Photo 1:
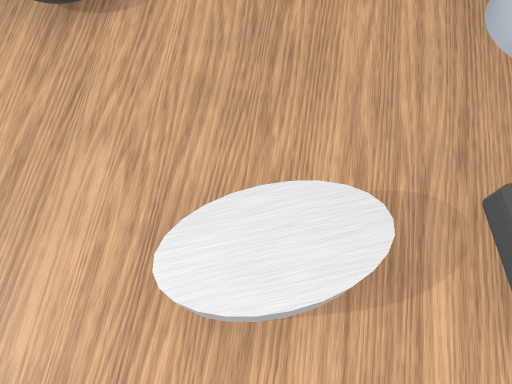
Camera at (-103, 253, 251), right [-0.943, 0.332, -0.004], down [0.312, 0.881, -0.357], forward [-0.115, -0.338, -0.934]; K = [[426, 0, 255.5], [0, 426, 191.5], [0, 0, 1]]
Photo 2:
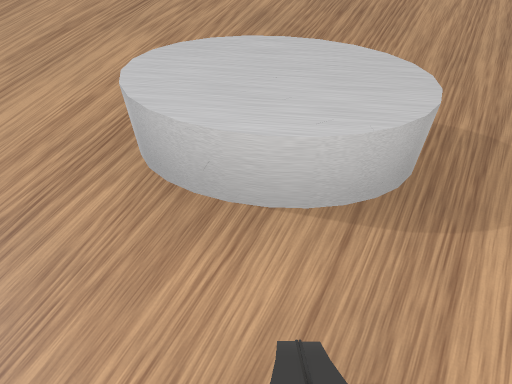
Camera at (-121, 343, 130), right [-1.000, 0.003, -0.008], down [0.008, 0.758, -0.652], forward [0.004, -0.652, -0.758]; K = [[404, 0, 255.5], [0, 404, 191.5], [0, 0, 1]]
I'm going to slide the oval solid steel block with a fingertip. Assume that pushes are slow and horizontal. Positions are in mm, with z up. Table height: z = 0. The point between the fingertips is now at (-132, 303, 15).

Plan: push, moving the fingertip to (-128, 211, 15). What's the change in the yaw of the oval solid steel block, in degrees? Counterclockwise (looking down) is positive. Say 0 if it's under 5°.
0

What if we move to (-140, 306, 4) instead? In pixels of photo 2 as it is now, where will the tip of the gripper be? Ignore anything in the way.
(324, 372)

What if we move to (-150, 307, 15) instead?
(366, 366)

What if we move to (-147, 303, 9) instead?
(349, 357)
